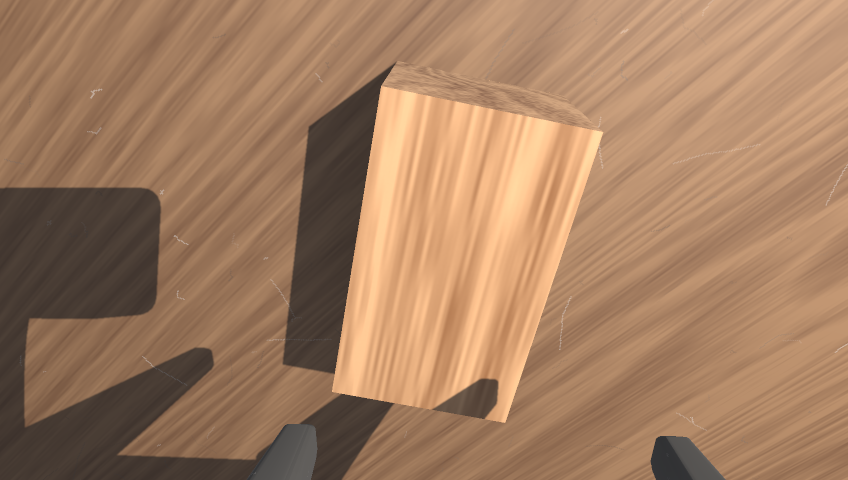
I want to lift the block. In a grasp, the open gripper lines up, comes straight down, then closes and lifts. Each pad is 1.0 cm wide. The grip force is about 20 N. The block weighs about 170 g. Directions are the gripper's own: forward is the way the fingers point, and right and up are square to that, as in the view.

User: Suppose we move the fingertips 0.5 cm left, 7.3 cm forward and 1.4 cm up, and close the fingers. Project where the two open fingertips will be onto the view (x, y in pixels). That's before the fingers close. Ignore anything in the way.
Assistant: [347, 233] and [565, 238]

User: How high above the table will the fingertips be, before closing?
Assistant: 3.3 cm

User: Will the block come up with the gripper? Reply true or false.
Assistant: true
